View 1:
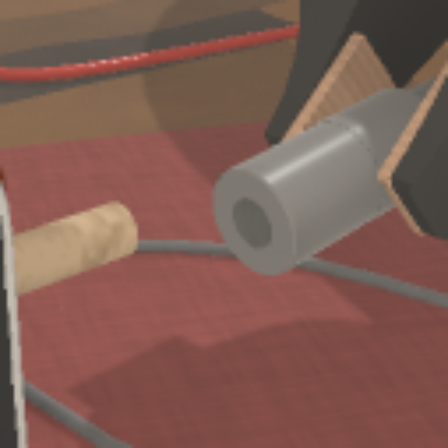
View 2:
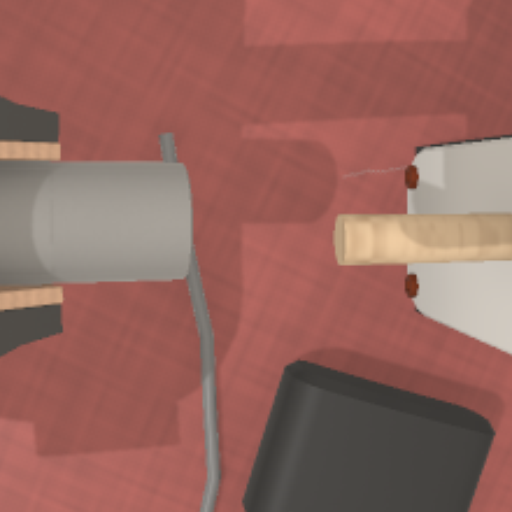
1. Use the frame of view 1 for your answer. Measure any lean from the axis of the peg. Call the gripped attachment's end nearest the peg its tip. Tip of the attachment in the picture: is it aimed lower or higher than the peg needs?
lower

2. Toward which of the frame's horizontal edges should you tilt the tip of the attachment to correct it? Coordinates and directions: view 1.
Toward the top edge

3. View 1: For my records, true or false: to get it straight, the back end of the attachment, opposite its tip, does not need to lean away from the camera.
False

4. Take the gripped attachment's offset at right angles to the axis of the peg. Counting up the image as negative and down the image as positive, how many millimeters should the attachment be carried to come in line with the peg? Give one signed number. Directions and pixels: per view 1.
-5.3 mm

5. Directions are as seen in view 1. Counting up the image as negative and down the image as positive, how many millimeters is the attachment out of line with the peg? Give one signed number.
+5.3 mm

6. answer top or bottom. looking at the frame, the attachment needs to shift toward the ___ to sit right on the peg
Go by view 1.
top
